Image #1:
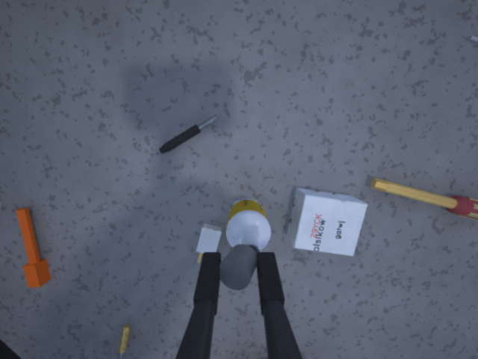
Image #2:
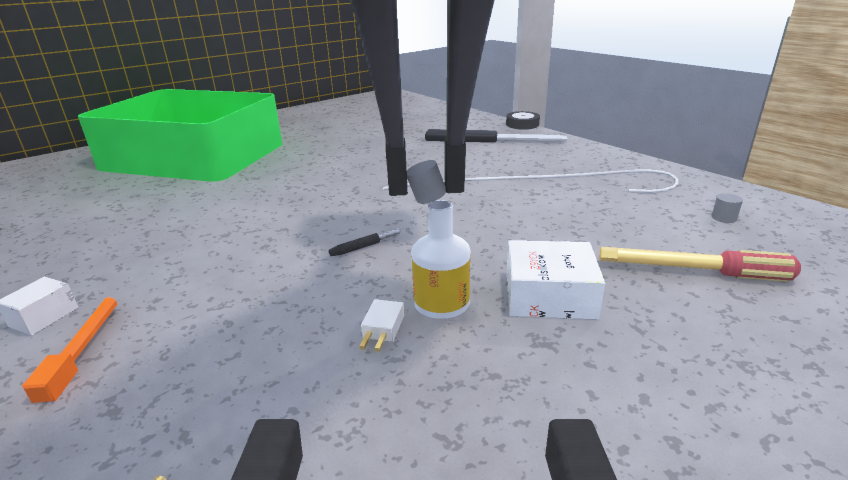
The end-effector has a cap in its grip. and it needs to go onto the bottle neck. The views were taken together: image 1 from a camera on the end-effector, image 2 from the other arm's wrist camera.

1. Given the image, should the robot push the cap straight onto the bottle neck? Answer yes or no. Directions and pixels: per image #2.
No. Swing the cap's tail end 18.5 deg right, pivoting on its leading end. Shift the cap 4 mm right. Then guide it straight on.

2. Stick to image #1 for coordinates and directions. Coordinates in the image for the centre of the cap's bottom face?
(243, 257)

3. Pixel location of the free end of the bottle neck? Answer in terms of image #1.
(250, 253)

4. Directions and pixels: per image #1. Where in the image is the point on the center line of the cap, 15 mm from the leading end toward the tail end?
(234, 272)

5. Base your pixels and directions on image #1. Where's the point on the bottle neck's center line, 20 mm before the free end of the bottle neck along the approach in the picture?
(252, 274)

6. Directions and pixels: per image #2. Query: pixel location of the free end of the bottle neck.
(440, 204)

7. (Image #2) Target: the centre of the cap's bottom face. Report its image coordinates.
(431, 195)

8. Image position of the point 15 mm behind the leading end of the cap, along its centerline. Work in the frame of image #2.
(421, 170)

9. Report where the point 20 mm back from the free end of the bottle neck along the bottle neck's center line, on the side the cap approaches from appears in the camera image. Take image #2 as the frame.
(439, 169)

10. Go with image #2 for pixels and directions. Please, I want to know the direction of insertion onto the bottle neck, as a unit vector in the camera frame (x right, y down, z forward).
[0.03, 0.88, 0.48]

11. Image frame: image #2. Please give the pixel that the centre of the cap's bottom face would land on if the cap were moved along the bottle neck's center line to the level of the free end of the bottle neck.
(431, 204)

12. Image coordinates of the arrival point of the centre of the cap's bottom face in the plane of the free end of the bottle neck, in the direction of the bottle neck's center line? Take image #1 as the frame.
(243, 252)
